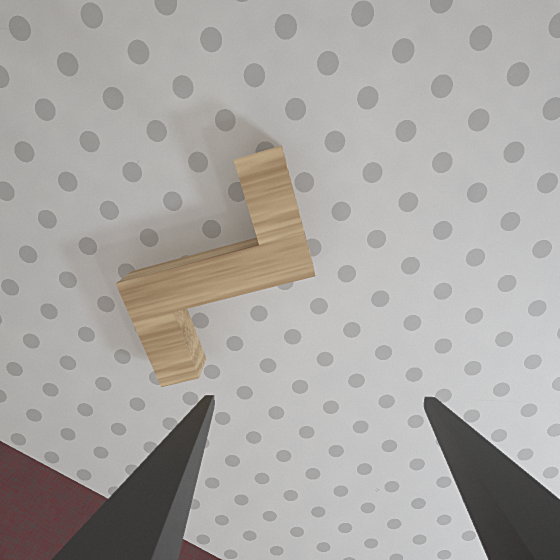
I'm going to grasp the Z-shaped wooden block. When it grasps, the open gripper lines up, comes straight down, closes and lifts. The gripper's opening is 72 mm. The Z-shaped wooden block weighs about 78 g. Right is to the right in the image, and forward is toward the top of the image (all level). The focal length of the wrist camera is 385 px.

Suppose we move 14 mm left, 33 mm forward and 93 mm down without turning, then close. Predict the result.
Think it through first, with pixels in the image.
Open fingertips: (216, 242) and (348, 242)
Their height above the table: 28 mm
Way in: clear.
Between the pads: nothing. They close 4 mm short of it.
Answer: The fingers miss it, and close on air.

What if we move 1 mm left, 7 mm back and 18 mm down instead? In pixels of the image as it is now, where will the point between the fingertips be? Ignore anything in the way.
(312, 386)

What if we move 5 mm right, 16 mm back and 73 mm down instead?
(317, 340)

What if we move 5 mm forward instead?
(319, 388)

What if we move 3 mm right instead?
(327, 400)

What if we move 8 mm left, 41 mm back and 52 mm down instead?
(292, 403)

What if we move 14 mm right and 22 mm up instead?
(371, 446)

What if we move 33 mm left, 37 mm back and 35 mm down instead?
(239, 418)
